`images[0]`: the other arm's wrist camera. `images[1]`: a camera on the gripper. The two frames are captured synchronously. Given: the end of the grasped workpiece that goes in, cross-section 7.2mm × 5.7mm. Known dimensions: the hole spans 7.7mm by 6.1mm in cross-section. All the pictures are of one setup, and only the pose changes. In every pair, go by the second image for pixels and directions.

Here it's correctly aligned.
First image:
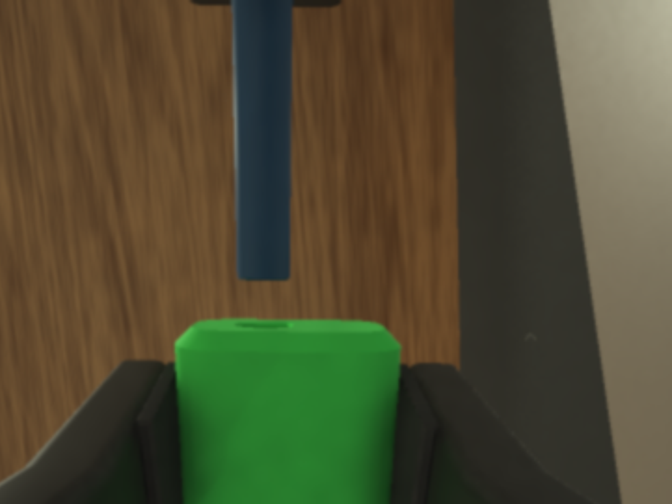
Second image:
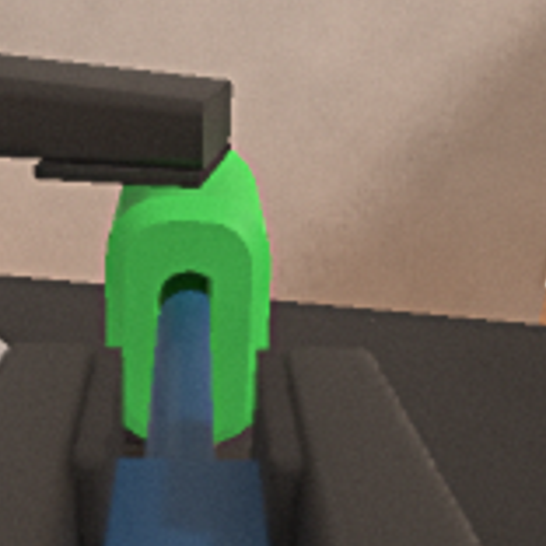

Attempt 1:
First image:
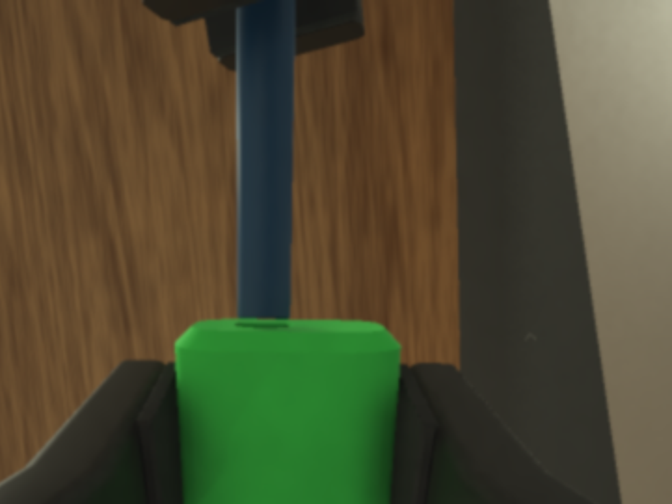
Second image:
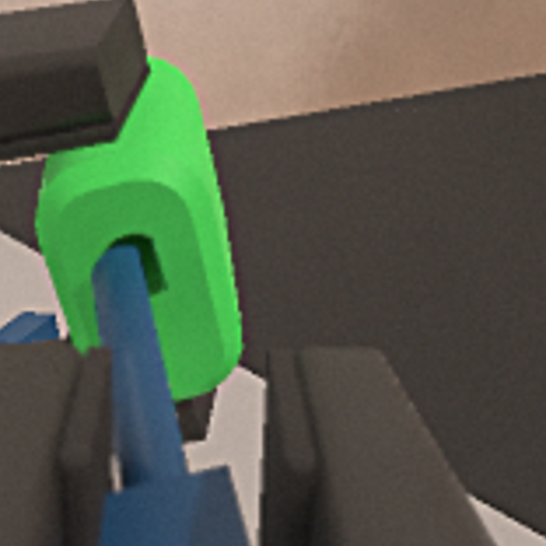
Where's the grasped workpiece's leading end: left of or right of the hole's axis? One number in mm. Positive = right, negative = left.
-1.4
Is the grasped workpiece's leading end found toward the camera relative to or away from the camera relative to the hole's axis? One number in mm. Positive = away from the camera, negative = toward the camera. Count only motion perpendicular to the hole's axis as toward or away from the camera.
0.5
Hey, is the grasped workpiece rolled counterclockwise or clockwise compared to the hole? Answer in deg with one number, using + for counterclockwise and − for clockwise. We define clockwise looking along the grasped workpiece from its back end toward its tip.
-2
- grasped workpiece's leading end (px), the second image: [124, 276]
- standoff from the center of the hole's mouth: 0.9 mm
